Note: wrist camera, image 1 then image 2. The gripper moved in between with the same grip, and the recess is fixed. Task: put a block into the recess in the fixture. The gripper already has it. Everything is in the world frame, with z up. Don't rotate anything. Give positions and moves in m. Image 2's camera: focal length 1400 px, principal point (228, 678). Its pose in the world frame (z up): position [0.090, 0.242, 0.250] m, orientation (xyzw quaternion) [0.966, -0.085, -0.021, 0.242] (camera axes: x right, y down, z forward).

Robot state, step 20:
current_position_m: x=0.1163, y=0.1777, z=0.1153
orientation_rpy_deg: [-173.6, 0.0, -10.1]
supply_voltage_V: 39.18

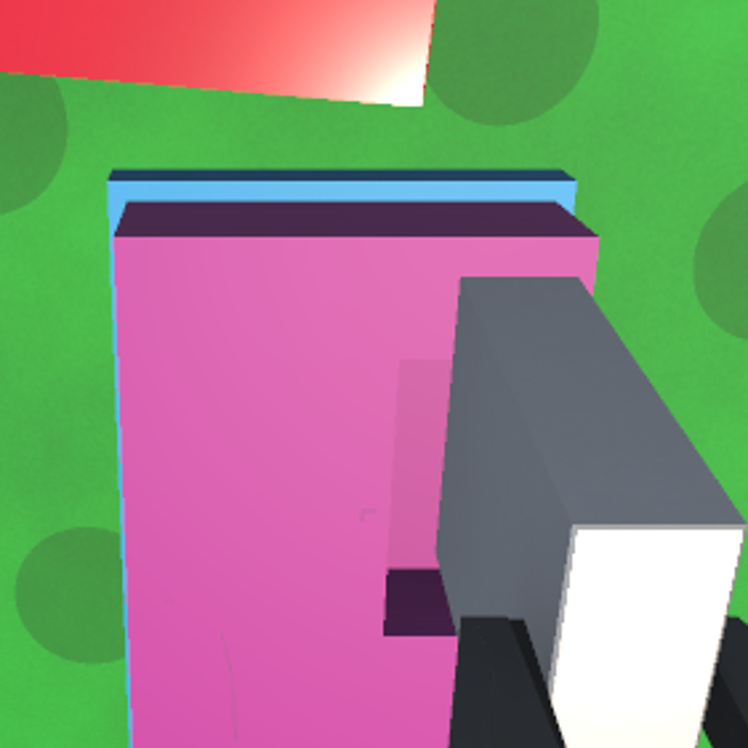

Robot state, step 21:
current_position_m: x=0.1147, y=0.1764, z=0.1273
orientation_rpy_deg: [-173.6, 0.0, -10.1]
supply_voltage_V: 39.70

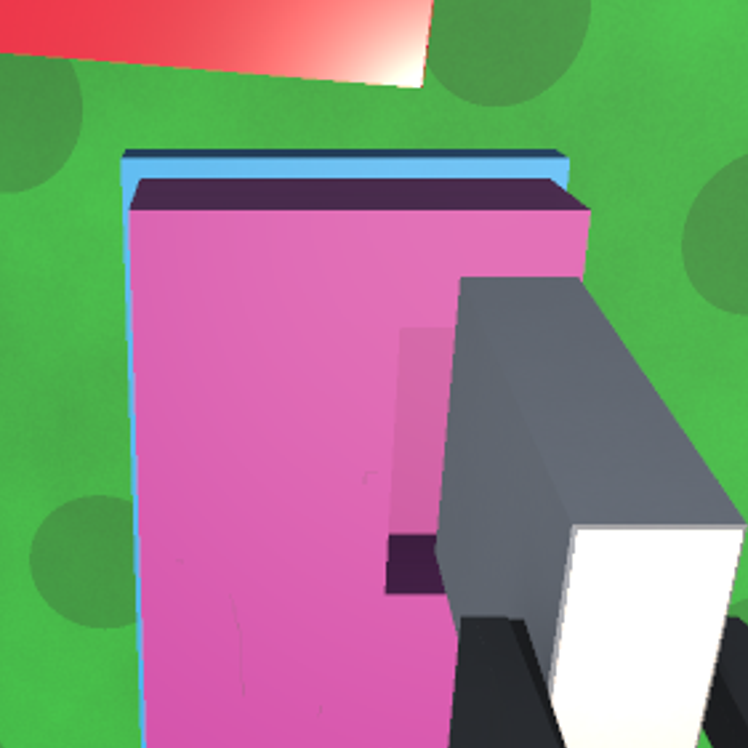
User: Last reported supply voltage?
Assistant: 39.70 V

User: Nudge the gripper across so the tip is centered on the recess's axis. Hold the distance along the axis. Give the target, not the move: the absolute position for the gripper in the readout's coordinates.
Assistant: x=0.1114, y=0.1595, z=0.1273

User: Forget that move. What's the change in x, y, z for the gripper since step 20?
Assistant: x=-0.0016, y=-0.0013, z=0.0120

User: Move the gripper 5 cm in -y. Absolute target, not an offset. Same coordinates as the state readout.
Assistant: x=0.1147, y=0.1264, z=0.1273
